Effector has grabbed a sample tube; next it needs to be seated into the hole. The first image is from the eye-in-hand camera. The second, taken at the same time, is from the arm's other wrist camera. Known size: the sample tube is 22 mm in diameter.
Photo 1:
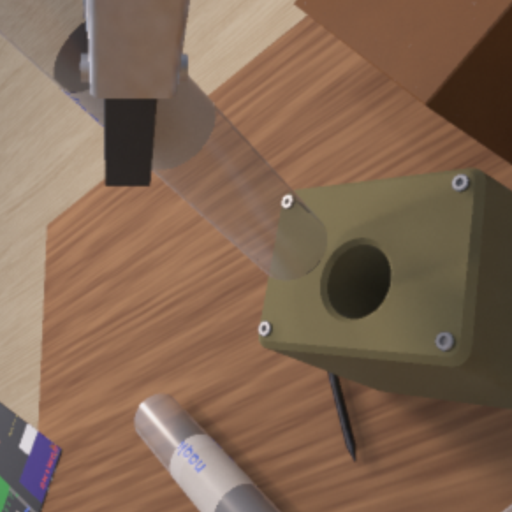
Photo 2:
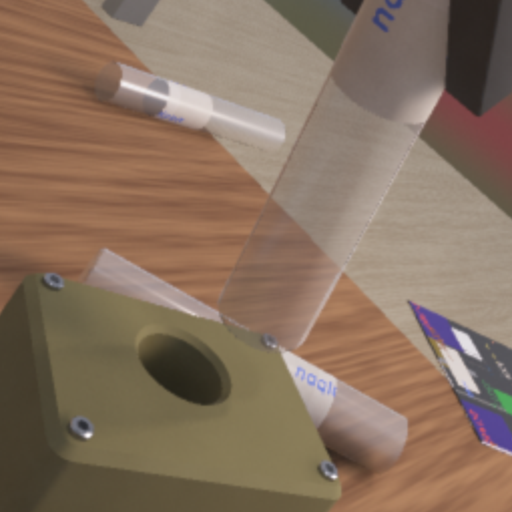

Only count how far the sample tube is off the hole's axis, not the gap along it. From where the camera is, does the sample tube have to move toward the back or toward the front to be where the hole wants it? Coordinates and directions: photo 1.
front

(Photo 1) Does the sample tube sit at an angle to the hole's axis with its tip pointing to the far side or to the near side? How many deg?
Far side, 12°

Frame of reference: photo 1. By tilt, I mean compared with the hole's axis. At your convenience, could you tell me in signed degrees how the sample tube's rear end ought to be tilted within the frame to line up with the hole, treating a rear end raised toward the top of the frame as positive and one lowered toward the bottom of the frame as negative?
-12°

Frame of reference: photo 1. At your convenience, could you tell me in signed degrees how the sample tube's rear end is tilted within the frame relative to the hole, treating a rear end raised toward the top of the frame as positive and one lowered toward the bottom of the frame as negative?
+12°
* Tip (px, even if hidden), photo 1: (292, 246)
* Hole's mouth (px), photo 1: (354, 279)
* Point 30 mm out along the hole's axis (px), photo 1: (284, 246)
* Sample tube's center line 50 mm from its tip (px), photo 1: (205, 159)
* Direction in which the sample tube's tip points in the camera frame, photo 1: [0.58, 0.52, 0.62]
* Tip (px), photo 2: (262, 318)
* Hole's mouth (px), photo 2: (184, 363)
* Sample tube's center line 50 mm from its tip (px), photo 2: (351, 147)
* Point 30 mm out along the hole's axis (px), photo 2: (257, 263)
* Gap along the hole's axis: 19.2 mm
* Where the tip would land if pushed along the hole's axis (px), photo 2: (215, 381)
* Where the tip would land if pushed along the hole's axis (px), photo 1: (336, 267)
